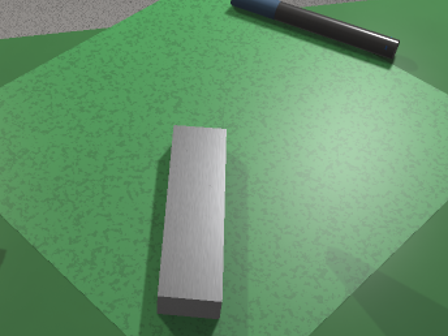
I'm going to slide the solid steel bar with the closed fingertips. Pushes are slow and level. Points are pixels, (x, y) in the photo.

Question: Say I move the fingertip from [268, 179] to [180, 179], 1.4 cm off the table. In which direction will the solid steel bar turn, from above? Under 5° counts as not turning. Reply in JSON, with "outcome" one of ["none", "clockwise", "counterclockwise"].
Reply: {"outcome": "counterclockwise"}
